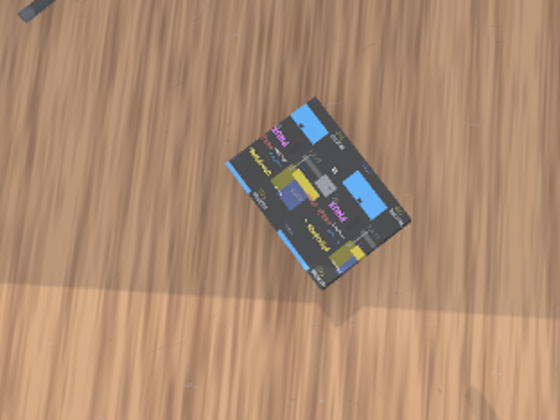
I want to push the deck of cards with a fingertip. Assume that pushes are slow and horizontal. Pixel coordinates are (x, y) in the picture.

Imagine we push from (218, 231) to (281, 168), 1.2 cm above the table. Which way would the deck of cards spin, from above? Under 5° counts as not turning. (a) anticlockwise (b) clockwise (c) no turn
b
